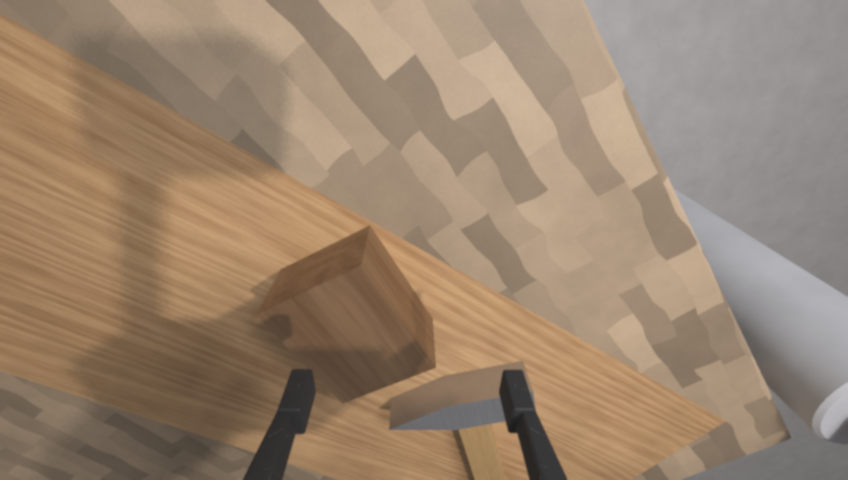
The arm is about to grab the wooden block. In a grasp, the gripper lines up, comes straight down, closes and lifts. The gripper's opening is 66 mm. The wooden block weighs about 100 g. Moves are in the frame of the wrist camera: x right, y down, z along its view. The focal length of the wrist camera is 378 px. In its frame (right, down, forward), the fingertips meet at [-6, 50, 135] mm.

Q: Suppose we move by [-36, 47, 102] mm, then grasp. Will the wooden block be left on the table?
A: Yes.

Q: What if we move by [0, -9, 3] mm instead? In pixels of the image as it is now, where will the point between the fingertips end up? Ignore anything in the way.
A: [408, 352]

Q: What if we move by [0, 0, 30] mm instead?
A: [411, 355]

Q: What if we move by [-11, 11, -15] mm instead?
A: [372, 434]

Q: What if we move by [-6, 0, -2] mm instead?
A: [390, 382]
